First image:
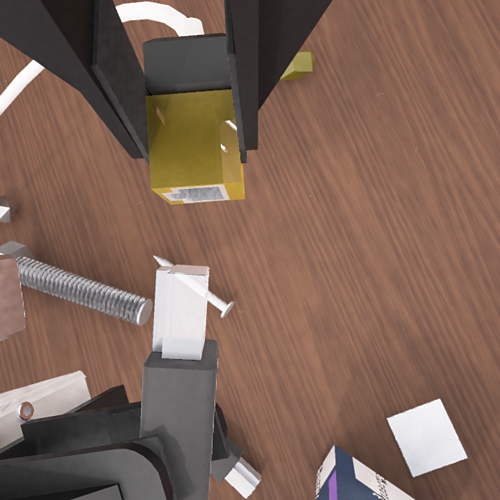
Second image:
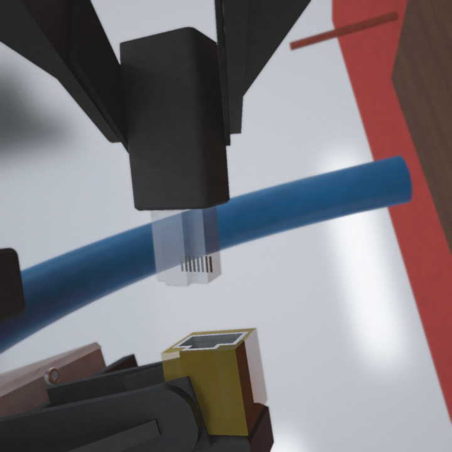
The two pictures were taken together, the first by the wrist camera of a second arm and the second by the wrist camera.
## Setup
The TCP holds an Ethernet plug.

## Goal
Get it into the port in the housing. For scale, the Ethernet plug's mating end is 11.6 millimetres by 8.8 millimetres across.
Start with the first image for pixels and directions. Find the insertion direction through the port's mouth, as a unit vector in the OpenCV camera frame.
[-0.07, -1.00, 0.06]

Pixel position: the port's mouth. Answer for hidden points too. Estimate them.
[202, 194]

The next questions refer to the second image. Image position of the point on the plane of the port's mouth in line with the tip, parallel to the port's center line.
[199, 344]

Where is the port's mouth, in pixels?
[211, 339]

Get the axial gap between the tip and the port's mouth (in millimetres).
13.7

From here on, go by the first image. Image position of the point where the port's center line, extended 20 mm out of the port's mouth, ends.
[209, 302]

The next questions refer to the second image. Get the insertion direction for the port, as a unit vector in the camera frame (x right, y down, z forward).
[0.15, 0.99, -0.04]

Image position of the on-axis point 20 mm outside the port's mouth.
[197, 246]

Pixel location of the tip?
[189, 278]

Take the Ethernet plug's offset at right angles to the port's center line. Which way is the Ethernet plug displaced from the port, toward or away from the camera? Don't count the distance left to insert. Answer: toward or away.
toward

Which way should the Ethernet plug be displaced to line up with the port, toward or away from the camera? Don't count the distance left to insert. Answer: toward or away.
away

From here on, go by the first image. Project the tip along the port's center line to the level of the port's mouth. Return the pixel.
[185, 194]

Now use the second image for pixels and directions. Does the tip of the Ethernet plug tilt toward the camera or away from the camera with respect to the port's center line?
Away

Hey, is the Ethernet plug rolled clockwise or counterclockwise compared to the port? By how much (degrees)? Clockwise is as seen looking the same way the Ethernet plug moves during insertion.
4 degrees clockwise

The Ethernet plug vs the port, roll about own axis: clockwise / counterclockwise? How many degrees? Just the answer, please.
4 degrees clockwise

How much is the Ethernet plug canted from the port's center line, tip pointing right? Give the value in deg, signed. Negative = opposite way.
-4

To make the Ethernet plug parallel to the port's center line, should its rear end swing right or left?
Left

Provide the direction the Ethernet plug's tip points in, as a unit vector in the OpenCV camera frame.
[0.07, 0.99, 0.14]

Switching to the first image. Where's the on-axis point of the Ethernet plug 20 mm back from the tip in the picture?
[183, 376]

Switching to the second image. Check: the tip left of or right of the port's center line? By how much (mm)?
2.5 mm left

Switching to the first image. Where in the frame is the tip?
[189, 269]

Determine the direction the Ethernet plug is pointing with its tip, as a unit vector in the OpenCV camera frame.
[0.07, -0.99, -0.08]
